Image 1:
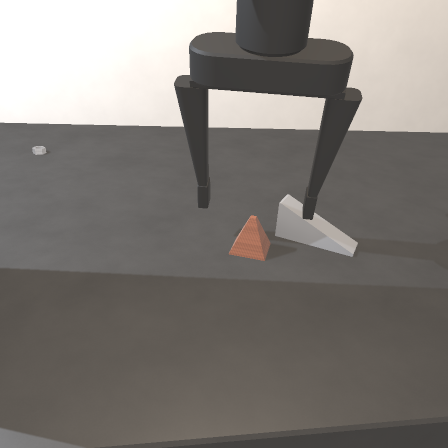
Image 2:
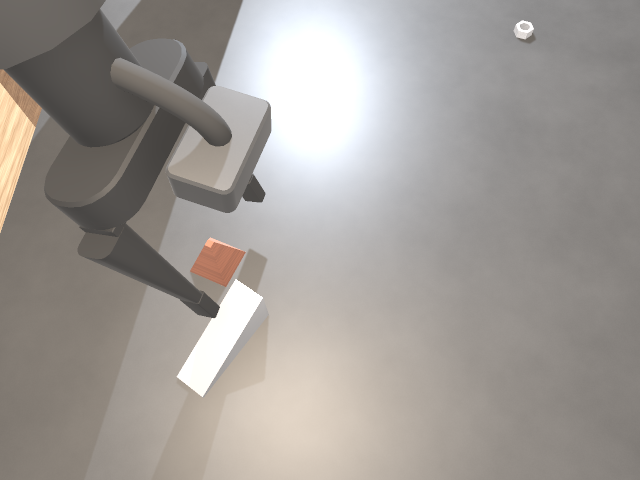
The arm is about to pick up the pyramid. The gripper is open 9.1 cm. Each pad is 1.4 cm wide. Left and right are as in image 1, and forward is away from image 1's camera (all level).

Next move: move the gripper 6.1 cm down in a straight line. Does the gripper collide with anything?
Yes
